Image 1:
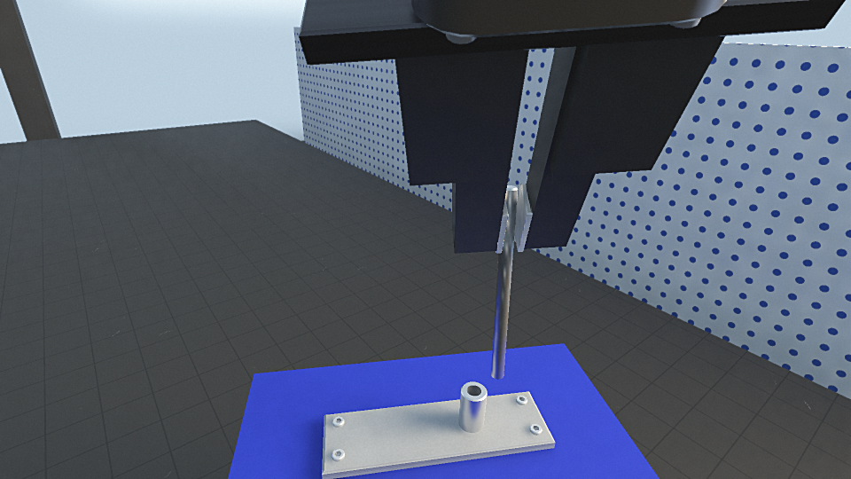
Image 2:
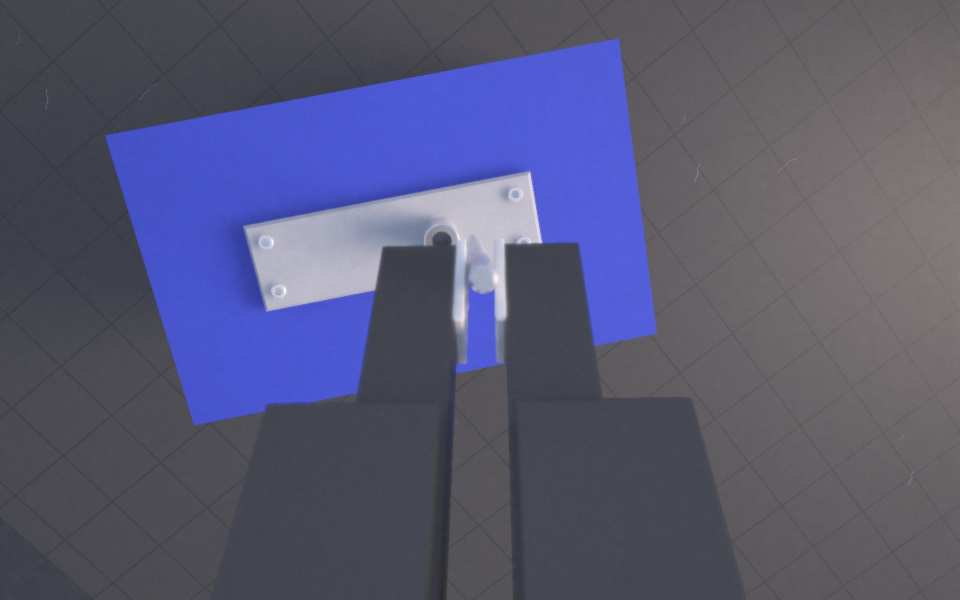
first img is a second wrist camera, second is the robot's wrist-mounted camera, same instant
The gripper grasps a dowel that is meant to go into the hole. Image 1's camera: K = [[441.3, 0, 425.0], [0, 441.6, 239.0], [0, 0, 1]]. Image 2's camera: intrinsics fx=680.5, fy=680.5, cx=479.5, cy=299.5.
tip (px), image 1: (497, 376)
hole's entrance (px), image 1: (474, 390)
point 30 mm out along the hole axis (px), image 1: (480, 322)
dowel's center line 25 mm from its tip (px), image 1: (501, 316)
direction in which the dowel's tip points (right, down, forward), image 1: [0.00, 0.93, 0.37]
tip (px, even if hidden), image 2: (472, 243)
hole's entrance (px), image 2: (441, 241)
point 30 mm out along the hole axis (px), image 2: (443, 260)
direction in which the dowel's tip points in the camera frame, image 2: [-0.04, -0.16, 0.99]
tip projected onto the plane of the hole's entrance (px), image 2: (471, 239)
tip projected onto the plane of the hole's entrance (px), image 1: (495, 390)

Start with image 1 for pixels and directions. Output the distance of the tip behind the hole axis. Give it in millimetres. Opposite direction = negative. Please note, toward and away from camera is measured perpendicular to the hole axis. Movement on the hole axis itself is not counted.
1.8

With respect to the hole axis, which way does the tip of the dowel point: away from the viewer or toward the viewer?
toward

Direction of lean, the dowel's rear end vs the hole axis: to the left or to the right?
left

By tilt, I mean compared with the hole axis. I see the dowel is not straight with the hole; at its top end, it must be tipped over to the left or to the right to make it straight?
It must be tipped to the right.

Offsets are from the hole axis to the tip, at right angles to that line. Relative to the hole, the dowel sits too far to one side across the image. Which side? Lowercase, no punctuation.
right

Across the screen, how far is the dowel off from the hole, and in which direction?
7.7 mm to the right

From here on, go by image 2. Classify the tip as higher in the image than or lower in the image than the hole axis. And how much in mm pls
0.4 mm higher

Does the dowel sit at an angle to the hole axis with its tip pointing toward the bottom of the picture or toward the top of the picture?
down

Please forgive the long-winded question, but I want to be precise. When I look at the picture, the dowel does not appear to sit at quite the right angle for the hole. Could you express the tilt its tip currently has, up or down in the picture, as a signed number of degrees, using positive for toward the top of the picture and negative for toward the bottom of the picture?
-4°
